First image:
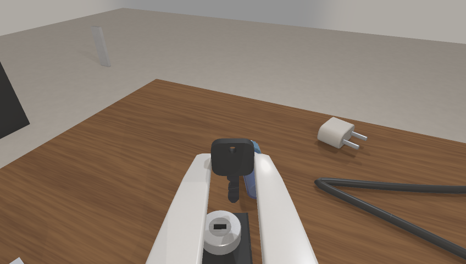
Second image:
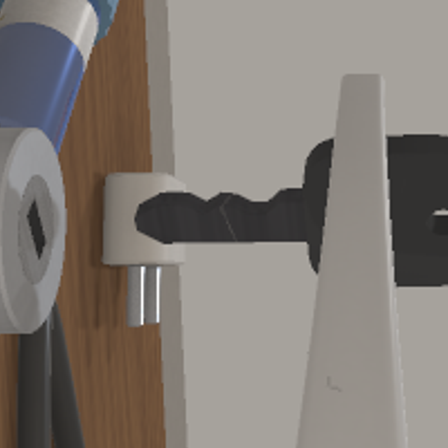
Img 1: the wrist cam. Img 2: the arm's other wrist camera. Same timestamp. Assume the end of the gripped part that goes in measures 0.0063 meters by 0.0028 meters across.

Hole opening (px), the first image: (219, 226)
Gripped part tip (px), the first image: (233, 201)
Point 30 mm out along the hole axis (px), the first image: (218, 187)
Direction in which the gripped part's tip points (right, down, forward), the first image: [0.01, 0.82, 0.57]
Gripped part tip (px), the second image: (137, 217)
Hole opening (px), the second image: (36, 229)
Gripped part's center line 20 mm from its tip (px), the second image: (297, 214)
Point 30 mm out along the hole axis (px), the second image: (301, 226)
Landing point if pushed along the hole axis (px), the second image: (69, 218)
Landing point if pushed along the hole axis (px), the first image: (233, 211)

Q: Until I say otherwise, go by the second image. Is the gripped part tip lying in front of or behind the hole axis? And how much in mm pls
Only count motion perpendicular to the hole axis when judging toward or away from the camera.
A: 13 mm behind

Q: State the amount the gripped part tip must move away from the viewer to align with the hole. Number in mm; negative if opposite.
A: -13

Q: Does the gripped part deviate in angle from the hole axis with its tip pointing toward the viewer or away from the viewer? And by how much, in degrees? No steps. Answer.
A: 1° away
